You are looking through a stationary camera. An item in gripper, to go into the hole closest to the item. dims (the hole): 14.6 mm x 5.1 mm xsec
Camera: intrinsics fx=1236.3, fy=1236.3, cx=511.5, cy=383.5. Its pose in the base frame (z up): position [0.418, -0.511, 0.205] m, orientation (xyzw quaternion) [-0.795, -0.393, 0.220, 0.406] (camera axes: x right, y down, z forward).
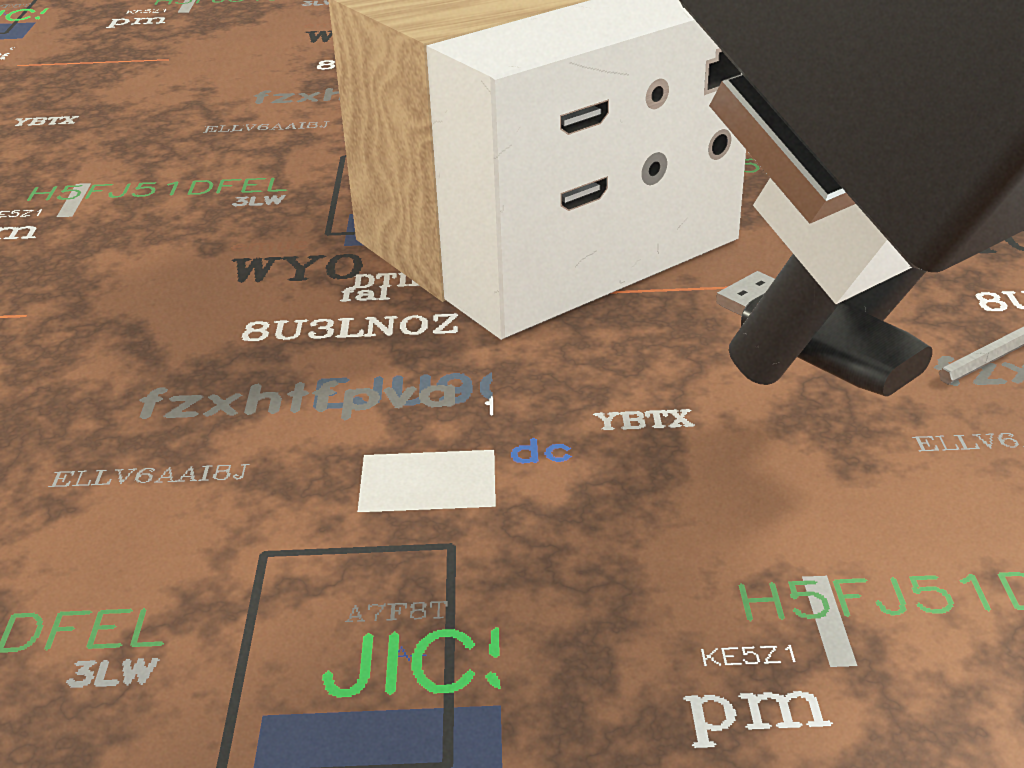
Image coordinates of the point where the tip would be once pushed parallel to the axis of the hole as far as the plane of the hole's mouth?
(593, 211)

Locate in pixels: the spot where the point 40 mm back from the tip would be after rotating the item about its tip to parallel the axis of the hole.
(874, 366)

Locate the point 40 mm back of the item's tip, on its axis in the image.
(884, 360)

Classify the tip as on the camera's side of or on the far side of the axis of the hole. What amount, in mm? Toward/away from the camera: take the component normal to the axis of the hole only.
far side, 6 mm

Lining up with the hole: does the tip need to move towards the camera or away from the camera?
towards

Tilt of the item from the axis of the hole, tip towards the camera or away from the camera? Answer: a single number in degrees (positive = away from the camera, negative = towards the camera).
-4

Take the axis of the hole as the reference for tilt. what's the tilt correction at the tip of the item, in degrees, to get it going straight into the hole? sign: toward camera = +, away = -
-4°

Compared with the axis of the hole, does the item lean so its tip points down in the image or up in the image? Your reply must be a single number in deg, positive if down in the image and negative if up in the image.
3

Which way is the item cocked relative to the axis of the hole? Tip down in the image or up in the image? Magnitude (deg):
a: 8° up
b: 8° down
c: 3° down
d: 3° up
c

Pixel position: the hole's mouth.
(584, 194)

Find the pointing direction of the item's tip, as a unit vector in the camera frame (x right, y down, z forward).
[-0.66, -0.41, 0.63]

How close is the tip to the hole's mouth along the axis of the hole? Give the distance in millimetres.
51 mm

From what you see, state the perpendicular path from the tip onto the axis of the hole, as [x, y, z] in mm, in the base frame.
[0.0, -3.1, 5.5]

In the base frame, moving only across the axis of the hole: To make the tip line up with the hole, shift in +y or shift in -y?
-y

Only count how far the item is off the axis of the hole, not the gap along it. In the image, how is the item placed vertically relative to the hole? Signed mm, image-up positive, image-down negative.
-2 mm

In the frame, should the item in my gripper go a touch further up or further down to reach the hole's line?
up

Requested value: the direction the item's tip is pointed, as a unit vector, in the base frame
[-1.00, -0.09, 0.00]

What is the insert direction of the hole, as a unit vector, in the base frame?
[-1.00, 0.00, 0.00]

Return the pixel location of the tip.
(735, 289)
